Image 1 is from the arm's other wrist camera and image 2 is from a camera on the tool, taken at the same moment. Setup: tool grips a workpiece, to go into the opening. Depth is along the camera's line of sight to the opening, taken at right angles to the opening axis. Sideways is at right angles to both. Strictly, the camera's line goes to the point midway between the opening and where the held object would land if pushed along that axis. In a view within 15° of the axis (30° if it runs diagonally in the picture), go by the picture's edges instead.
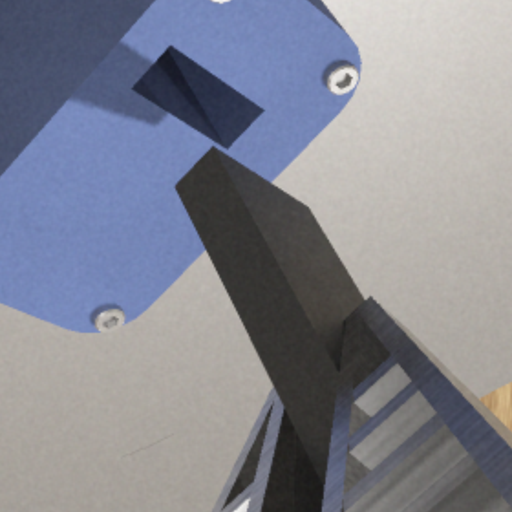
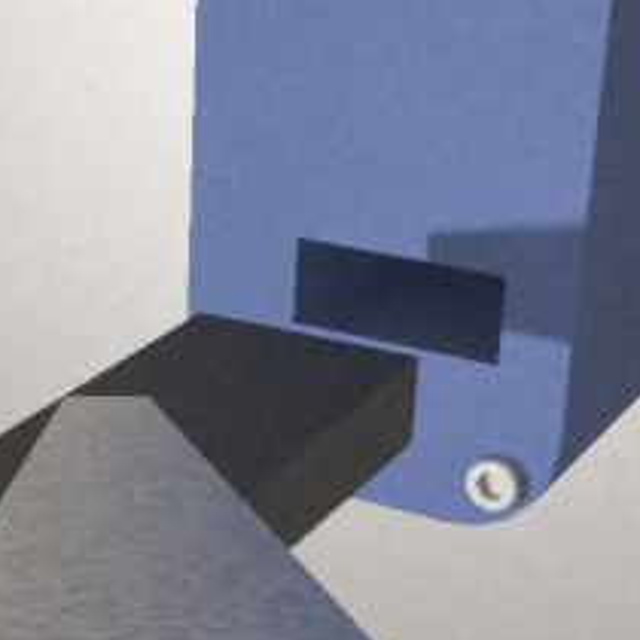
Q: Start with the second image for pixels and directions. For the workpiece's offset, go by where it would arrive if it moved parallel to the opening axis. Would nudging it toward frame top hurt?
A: Yes

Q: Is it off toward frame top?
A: Yes
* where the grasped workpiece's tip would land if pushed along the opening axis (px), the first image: (185, 97)
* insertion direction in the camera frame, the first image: [-0.40, -0.69, 0.61]
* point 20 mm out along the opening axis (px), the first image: (250, 184)
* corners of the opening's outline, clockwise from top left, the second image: (297, 237), (506, 276), (497, 366), (293, 322)
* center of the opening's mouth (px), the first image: (200, 99)
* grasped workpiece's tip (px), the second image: (304, 375)
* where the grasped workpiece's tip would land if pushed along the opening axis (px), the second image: (419, 296)
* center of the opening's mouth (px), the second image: (395, 300)
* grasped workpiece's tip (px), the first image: (243, 196)
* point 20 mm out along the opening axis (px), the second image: (295, 368)
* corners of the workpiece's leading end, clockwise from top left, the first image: (212, 144), (308, 206), (271, 242), (173, 185)

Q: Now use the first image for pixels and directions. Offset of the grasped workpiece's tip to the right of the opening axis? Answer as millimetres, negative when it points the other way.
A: -1.6

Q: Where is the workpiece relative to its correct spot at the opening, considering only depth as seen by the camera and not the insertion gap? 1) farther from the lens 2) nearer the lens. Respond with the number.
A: 2
